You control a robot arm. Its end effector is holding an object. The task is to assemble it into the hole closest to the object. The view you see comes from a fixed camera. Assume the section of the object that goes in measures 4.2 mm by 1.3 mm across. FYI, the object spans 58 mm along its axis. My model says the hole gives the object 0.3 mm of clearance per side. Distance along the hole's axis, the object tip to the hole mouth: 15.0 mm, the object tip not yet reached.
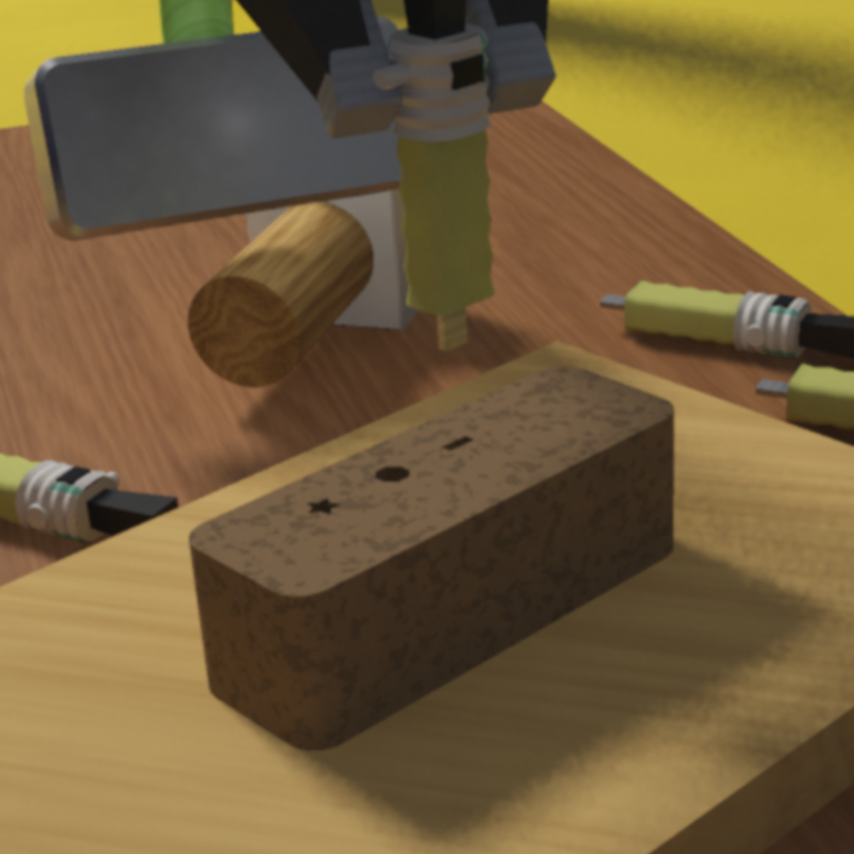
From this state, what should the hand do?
It's lined up and straight, so push it straight in.
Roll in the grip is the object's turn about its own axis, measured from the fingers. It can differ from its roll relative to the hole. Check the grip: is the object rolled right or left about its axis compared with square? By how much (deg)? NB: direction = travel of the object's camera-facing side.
21.5° right
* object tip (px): (453, 345)
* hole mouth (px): (457, 443)
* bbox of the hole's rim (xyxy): [440, 435, 474, 451]
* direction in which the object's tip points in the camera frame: [0.04, 0.89, 0.46]
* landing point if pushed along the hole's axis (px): (458, 443)
